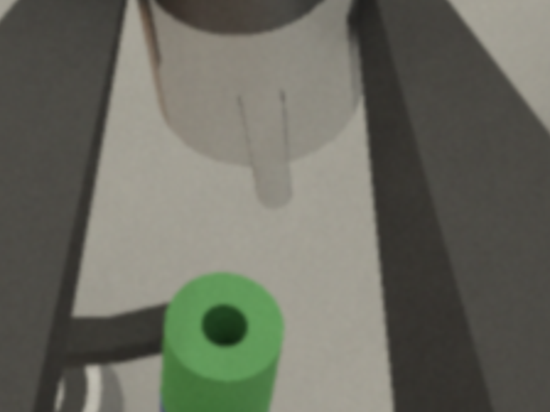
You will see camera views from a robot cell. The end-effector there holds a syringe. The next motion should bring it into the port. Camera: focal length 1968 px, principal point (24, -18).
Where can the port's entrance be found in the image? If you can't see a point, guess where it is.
(224, 325)

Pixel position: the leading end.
(274, 194)

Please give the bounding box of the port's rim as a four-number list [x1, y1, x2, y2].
[201, 304, 248, 347]

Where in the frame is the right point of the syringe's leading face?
(291, 195)

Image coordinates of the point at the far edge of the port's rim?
(227, 304)

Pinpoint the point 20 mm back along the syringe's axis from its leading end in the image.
(259, 84)

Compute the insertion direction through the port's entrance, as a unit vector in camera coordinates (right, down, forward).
[0.02, 0.58, 0.81]

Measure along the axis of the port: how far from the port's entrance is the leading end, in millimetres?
28.6 mm

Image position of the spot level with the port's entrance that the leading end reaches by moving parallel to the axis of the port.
(255, 315)

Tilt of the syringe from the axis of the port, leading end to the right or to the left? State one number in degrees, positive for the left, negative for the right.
-9

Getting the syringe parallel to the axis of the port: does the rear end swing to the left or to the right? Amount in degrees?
9 degrees right

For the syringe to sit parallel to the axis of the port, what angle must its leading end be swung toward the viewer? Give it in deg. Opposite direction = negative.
-2

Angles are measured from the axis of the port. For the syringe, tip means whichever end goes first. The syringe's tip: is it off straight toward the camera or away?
Toward, by 2°.

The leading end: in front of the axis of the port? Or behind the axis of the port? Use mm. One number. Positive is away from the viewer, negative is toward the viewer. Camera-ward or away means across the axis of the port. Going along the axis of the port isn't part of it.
2.0

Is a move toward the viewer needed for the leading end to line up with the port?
Yes
